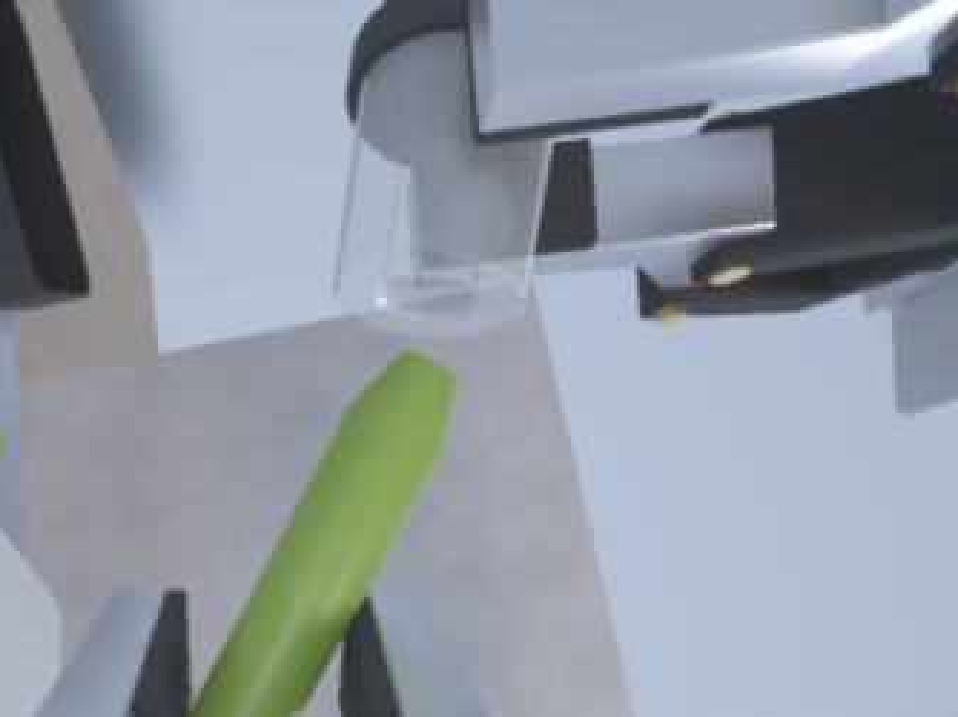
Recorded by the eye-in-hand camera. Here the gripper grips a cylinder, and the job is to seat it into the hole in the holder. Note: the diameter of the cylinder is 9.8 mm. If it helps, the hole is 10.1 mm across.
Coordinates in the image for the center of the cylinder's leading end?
[427, 370]
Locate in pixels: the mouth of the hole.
[426, 302]
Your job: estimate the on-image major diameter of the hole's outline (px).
91
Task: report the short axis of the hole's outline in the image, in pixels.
40
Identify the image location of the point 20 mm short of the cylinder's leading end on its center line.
[323, 565]
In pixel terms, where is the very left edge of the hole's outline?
[381, 298]
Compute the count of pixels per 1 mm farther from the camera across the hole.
3.9
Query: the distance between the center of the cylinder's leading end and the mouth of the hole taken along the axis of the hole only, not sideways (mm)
12.6
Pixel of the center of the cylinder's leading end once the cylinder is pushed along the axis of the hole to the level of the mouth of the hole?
[449, 226]
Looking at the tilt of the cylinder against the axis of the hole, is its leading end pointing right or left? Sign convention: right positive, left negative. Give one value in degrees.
20
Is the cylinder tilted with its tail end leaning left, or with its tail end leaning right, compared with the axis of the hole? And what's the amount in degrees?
20° left
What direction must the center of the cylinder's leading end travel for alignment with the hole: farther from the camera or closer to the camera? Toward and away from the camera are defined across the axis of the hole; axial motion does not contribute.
Farther
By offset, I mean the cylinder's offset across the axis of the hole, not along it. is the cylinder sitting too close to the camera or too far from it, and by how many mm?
too close to the camera, 15.9 mm
